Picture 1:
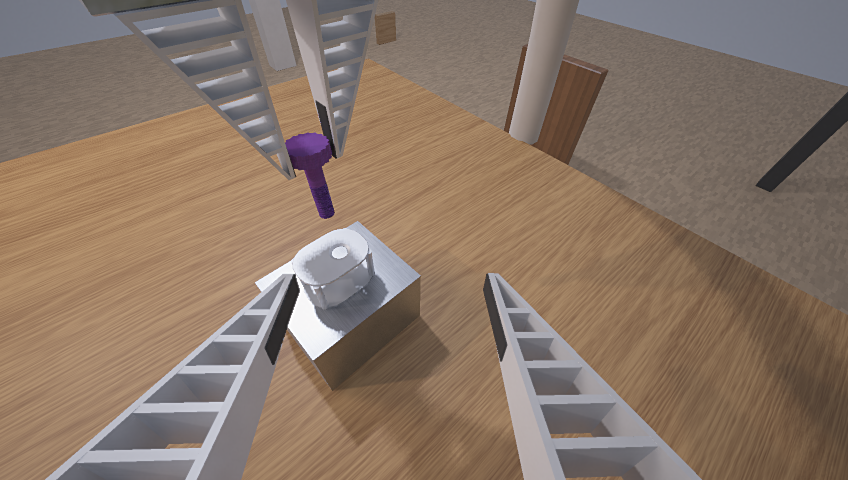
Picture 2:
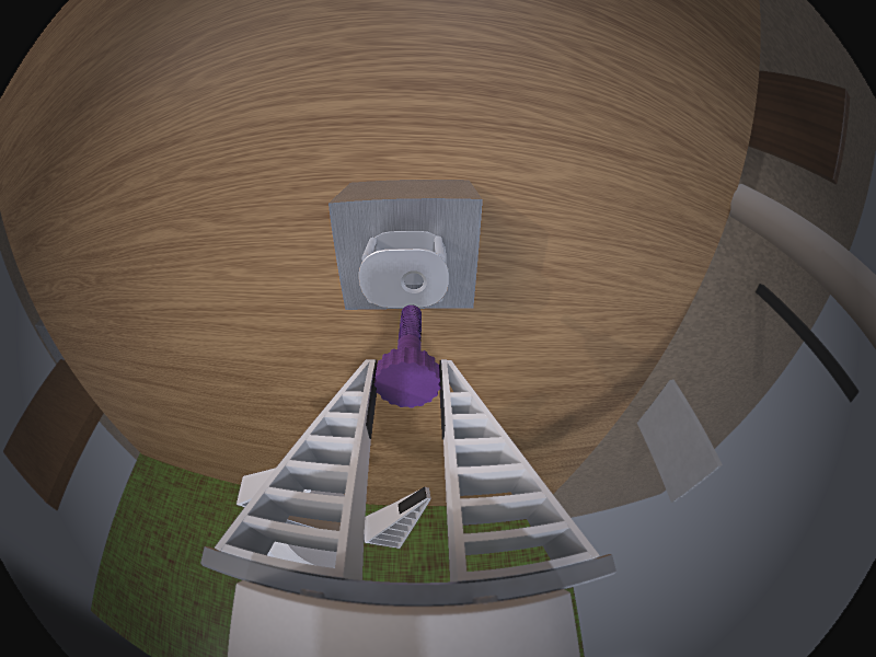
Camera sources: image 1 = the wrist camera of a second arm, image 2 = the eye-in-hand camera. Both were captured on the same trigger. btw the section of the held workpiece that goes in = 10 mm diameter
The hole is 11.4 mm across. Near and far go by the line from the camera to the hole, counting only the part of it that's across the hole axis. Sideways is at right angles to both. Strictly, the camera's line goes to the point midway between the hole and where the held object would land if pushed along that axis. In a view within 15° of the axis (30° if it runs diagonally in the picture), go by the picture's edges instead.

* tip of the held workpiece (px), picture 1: (327,213)
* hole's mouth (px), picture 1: (339,251)
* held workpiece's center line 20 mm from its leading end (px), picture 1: (319,188)
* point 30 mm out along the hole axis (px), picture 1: (331,221)
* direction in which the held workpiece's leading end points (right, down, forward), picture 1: [0.01, 0.68, 0.73]
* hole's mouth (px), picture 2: (413,282)
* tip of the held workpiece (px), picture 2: (411,313)
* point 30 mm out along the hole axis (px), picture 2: (412,312)
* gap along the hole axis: 35 mm
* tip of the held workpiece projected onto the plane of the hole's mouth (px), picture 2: (413,278)
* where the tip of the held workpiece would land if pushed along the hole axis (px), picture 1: (337,249)
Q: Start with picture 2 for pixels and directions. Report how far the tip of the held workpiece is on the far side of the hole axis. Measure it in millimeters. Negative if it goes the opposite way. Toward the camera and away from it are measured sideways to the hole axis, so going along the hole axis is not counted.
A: -3
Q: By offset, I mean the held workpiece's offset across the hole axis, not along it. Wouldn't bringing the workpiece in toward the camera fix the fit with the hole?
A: No
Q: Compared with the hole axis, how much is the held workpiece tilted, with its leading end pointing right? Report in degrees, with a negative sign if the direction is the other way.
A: 0
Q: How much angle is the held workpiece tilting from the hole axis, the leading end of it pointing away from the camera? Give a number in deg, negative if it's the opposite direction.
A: 3
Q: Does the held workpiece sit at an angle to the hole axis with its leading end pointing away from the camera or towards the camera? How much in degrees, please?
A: 3° away
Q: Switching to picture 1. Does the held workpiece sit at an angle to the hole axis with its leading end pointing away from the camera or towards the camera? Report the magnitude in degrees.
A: 3° towards
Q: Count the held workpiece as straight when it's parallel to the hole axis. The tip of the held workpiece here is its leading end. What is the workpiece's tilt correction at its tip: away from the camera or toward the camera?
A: The tip needs 3° away from the camera.
